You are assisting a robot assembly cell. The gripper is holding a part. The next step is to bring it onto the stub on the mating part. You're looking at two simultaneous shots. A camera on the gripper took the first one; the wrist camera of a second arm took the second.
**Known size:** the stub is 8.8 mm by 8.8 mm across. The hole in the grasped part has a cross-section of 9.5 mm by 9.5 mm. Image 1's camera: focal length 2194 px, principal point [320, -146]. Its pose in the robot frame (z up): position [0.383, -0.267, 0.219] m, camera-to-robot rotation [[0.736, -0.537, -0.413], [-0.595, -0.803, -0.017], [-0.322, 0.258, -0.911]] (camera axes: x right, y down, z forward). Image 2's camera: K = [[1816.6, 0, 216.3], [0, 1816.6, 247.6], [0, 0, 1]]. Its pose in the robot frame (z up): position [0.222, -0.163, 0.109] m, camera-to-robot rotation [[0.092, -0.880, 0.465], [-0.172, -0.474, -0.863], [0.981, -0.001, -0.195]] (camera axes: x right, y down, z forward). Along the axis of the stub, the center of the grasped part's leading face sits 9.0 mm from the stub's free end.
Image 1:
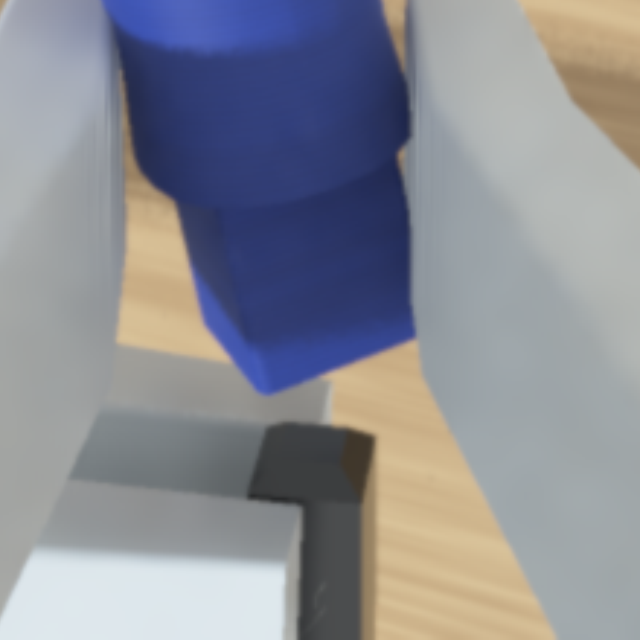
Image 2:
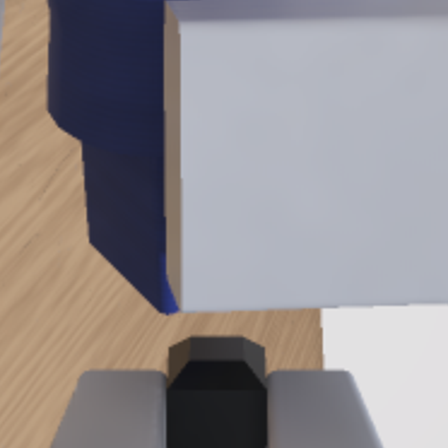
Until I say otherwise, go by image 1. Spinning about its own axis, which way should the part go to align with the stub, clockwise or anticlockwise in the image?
It should go clockwise.
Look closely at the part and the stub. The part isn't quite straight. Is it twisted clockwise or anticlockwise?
anticlockwise
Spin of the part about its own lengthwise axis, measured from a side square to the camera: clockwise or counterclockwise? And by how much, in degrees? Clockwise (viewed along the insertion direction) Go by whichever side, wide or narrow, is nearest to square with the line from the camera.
counterclockwise, 15°
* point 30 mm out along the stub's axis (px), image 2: [216, 17]
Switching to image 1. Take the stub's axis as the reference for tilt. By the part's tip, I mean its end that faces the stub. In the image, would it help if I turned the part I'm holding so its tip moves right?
No
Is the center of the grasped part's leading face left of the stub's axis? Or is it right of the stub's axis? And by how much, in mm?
right, 0.3 mm
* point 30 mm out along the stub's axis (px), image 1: [310, 88]
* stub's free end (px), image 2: [216, 347]
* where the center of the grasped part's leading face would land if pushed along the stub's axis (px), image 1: [317, 427]
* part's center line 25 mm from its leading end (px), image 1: [249, 26]
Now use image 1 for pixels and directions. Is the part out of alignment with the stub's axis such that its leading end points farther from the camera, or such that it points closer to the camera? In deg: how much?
closer, 3°
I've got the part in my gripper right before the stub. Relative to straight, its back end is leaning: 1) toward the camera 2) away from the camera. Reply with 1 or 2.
2
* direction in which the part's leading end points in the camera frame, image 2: [0.03, 0.84, 0.55]
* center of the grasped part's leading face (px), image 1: [316, 327]
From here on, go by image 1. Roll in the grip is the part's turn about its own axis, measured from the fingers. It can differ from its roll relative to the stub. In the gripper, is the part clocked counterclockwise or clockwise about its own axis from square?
counterclockwise
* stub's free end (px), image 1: [312, 442]
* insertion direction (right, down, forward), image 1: [0.00, 0.94, 0.35]
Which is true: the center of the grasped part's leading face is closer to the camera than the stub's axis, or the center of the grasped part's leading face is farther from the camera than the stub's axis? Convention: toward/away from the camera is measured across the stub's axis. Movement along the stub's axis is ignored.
farther
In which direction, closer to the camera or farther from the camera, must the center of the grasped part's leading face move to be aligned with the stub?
closer
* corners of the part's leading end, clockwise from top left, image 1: [200, 323], [365, 261], [438, 332], [262, 401]
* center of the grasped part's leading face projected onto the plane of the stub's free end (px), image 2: [195, 347]
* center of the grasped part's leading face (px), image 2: [194, 254]
